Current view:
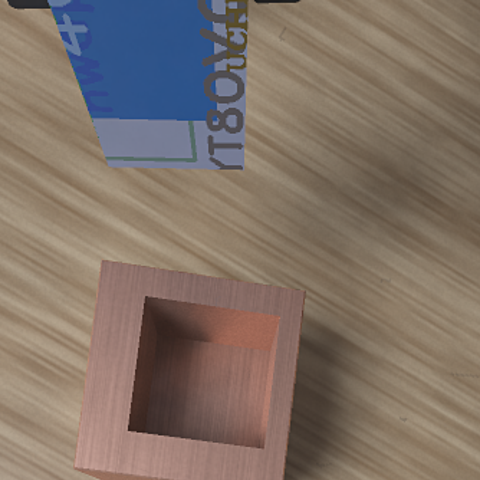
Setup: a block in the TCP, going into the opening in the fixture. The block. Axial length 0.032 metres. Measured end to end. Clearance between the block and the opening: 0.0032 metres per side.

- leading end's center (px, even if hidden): (177, 102)
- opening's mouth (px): (204, 372)
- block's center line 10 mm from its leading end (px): (168, 39)
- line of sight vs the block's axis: 44°
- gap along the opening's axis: 19 mm
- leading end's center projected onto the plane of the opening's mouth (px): (186, 189)
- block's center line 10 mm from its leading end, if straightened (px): (170, 37)
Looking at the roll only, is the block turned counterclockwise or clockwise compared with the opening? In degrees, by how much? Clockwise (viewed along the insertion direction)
counterclockwise, 7°
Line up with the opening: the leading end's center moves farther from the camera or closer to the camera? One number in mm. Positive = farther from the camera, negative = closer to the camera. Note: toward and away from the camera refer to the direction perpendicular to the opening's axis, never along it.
-41
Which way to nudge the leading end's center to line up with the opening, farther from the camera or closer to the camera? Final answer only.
closer
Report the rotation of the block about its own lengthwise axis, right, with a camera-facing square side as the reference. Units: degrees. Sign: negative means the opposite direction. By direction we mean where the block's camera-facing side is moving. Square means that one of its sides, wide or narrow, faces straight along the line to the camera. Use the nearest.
-8
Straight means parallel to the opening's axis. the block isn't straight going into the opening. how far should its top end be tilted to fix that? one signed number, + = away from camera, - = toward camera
+2°
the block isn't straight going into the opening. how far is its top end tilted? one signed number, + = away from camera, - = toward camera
-2°
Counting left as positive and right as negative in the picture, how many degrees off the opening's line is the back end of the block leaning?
2°
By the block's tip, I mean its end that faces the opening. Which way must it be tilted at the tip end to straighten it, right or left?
left
